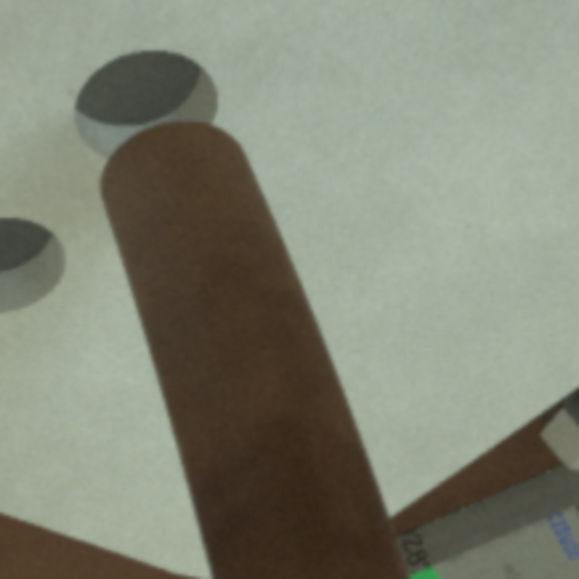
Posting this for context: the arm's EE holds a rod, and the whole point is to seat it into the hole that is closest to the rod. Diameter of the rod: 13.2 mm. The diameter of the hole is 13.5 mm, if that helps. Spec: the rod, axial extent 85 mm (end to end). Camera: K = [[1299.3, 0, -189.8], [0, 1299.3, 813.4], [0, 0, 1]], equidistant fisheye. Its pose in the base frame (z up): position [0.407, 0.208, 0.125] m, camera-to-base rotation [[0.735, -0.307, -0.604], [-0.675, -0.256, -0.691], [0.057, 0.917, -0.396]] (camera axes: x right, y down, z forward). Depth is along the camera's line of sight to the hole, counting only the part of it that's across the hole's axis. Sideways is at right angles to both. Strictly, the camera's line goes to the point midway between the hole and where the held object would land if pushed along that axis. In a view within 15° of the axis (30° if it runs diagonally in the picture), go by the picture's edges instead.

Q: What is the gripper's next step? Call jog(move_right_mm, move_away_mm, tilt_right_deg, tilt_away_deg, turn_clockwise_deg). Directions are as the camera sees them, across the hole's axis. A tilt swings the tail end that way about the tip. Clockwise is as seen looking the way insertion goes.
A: jog(0.0, 0.1, 0, 0, 0)

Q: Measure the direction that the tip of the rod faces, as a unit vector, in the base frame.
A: [0.00, 0.01, -1.00]

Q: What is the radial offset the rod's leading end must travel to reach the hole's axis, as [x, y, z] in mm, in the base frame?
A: [-0.1, -0.1, 0.0]

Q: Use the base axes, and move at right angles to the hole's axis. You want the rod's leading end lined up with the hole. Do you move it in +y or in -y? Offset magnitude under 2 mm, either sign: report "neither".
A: neither

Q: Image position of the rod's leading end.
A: (174, 180)

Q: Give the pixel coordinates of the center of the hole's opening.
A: (146, 109)

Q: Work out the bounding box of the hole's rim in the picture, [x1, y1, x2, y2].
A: [74, 50, 218, 164]

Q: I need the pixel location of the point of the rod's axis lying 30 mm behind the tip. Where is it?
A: (269, 447)

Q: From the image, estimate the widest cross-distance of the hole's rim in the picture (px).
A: 145 px

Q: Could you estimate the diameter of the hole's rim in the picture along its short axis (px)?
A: 112 px

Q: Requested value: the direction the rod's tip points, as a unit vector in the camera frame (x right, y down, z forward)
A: [-0.07, -0.92, 0.39]

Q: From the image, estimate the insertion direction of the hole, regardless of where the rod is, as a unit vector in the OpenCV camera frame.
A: [-0.06, -0.92, 0.40]

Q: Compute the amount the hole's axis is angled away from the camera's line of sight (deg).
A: 39°

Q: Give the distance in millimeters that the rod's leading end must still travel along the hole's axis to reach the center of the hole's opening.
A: 10.7 mm

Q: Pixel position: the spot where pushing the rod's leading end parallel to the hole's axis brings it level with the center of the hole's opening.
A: (146, 108)
